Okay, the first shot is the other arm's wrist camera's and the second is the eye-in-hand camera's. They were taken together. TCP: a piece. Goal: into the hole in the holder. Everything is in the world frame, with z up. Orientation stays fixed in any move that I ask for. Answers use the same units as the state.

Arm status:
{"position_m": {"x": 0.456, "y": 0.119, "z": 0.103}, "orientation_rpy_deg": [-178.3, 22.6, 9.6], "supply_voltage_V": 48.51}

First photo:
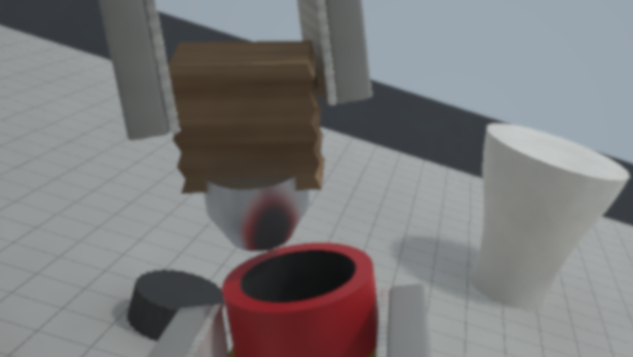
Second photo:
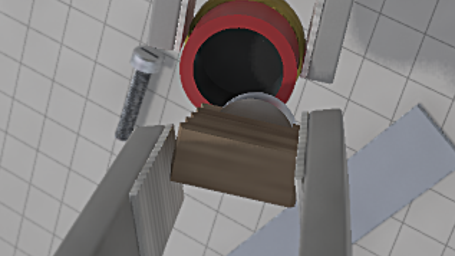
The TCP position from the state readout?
{"x": 0.456, "y": 0.119, "z": 0.103}
